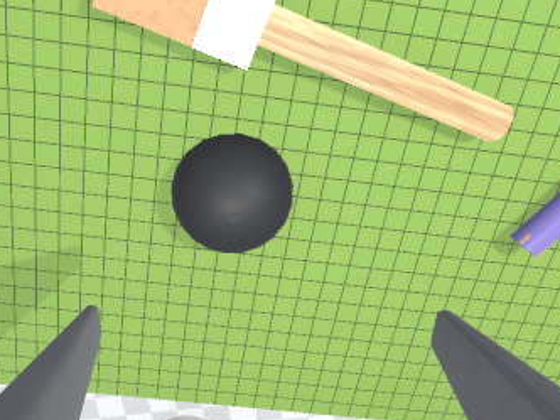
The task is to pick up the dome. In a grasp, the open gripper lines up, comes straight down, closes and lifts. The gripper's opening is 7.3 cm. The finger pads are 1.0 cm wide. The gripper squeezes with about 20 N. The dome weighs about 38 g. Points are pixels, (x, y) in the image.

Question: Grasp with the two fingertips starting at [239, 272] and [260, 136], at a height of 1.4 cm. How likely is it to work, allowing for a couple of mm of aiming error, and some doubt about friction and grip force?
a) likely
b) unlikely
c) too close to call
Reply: c
